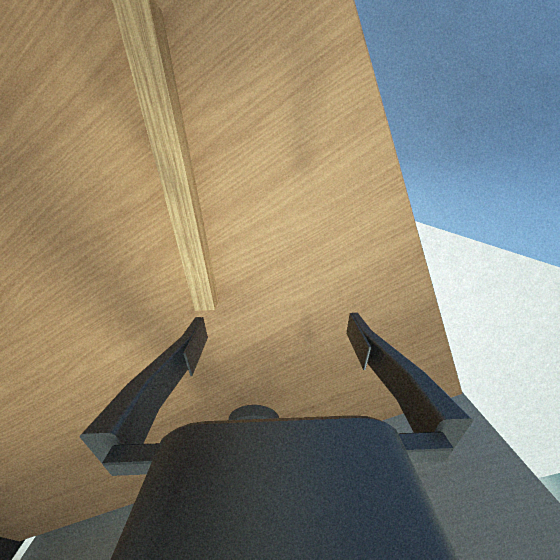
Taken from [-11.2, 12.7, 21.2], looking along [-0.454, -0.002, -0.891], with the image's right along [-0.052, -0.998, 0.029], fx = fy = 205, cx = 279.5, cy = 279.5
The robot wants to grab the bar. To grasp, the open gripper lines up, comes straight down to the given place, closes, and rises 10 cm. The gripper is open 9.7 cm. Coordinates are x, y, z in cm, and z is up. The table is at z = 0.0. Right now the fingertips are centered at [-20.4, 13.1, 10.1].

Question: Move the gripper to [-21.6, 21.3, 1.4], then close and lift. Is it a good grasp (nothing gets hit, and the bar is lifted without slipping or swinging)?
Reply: Yes
